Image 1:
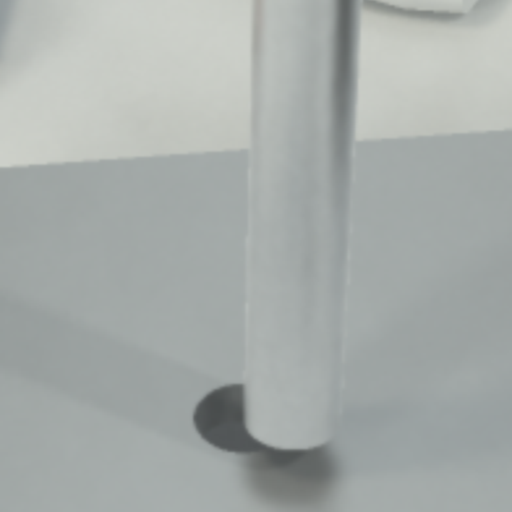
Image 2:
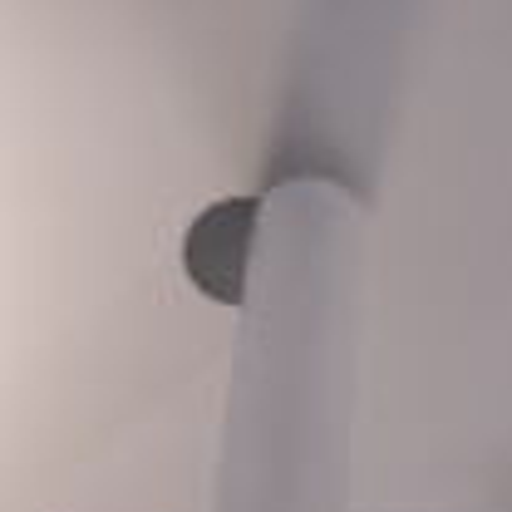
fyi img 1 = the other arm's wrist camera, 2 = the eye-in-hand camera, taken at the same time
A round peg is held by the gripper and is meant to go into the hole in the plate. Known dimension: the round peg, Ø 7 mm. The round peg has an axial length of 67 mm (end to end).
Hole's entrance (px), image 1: [242, 417]
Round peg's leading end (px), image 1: [292, 419]
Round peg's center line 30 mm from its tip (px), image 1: [305, 58]
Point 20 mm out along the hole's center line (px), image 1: [245, 212]
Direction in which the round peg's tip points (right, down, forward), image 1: [0.05, 0.77, 0.64]
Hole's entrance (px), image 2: [242, 252]
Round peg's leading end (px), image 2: [310, 233]
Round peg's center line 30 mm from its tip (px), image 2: [290, 444]
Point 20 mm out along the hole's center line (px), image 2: [262, 400]
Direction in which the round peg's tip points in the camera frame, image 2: [-0.02, -0.47, 0.88]
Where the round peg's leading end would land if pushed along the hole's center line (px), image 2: [306, 215]
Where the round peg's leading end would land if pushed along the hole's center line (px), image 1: [291, 445]
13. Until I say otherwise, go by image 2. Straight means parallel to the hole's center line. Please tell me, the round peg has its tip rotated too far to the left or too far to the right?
Too far to the right.
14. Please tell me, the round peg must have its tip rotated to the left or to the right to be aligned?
To the left.
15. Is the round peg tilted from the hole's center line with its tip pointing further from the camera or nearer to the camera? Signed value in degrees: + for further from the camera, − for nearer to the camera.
4
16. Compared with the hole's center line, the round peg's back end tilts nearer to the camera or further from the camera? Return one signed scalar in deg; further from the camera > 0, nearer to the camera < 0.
-4
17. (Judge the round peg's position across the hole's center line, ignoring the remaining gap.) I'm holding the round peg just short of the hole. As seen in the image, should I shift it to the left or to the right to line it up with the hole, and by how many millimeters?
To the left, 4.2 mm
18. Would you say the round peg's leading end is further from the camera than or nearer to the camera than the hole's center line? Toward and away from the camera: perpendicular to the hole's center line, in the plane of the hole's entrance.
Nearer
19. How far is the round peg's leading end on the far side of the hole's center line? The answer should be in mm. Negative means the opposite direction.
-1.7
